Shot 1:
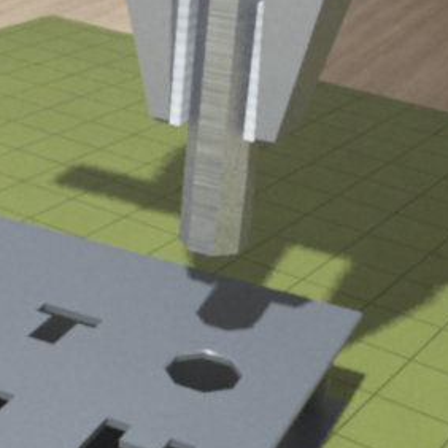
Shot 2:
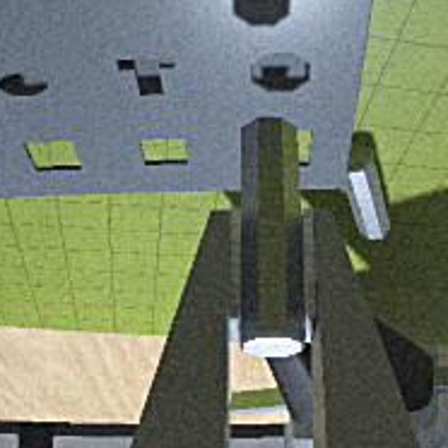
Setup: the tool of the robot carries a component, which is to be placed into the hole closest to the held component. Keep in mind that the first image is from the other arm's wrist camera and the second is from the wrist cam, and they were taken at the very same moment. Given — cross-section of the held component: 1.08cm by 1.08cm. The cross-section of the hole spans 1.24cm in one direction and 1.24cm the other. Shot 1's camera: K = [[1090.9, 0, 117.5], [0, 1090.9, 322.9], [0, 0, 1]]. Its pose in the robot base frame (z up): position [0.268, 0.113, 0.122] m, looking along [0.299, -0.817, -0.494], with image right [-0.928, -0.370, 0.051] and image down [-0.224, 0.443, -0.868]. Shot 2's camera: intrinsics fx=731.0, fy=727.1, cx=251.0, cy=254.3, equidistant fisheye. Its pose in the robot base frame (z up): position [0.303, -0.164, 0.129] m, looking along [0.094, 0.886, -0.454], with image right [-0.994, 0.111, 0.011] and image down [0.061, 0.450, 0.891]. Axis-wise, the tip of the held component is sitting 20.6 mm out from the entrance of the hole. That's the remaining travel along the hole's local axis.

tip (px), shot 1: (212, 245)
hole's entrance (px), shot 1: (204, 370)
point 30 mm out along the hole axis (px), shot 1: (221, 210)
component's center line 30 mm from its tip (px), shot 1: (230, 69)
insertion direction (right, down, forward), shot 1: [-0.05, 0.87, 0.49]
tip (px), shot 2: (269, 131)
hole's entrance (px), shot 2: (280, 73)
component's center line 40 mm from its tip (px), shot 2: (272, 319)
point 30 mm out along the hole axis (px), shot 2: (285, 188)
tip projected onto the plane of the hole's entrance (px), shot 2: (266, 55)
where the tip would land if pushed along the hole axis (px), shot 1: (201, 350)

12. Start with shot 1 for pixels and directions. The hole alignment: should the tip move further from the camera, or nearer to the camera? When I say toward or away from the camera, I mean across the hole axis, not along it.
nearer

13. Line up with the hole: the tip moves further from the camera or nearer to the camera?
nearer

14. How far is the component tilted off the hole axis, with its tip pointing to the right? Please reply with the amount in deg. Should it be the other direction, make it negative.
0

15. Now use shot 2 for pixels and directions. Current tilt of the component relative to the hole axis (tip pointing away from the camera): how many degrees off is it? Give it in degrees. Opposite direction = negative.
1

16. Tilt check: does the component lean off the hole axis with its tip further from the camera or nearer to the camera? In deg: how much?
further, 1°

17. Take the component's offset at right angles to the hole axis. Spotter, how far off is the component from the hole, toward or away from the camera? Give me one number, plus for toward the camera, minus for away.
+6 mm

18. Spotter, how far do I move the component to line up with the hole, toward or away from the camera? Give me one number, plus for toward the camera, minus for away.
-6 mm
